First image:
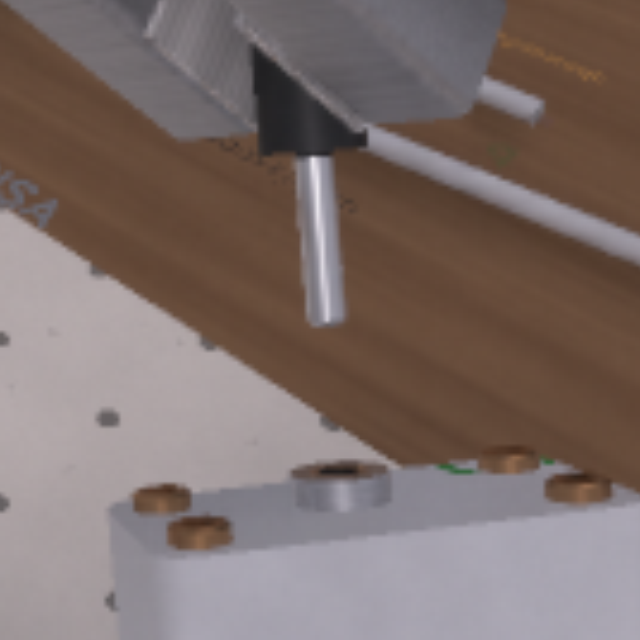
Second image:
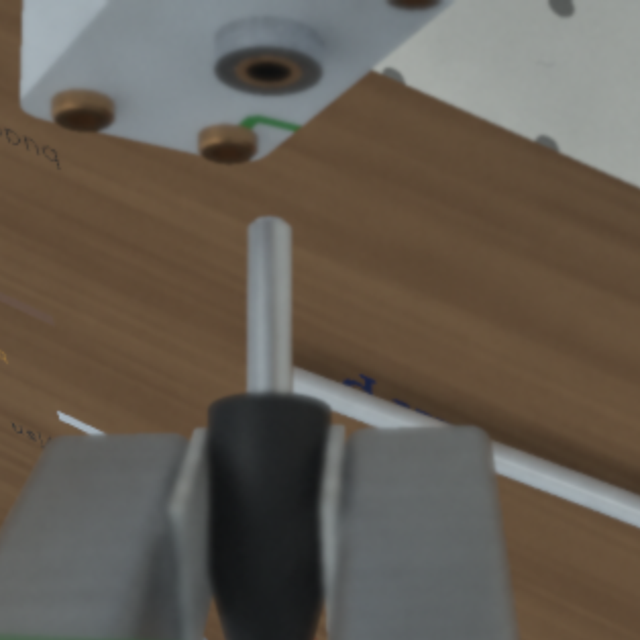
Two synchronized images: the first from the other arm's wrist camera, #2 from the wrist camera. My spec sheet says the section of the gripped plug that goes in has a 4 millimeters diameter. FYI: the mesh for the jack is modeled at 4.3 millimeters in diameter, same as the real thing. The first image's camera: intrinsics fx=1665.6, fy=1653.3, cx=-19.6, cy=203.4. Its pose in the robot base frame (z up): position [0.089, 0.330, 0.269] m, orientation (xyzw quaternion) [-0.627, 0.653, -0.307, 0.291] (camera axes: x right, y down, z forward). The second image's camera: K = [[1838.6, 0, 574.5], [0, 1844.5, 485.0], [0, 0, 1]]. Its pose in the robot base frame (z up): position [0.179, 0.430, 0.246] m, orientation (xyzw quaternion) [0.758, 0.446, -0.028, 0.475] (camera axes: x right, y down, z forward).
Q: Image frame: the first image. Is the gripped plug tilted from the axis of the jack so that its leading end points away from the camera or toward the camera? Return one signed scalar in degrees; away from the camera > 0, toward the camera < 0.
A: 0

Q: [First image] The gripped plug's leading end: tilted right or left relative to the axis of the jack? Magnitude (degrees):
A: 0 deg

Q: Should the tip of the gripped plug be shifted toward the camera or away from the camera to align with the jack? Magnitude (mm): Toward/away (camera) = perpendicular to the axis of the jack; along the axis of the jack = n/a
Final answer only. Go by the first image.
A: 0 mm
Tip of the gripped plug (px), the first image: [327, 324]
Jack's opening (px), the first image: [339, 470]
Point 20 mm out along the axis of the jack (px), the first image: [323, 278]
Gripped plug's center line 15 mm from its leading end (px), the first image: [315, 179]
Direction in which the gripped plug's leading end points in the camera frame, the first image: [0.09, 1.00, 0.04]
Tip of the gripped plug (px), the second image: [269, 223]
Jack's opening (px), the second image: [268, 71]
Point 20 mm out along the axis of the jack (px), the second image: [269, 271]
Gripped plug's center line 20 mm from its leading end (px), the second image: [269, 431]
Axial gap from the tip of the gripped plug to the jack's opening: 15 mm
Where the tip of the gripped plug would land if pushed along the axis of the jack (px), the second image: [268, 71]
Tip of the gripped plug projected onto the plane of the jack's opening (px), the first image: [339, 470]
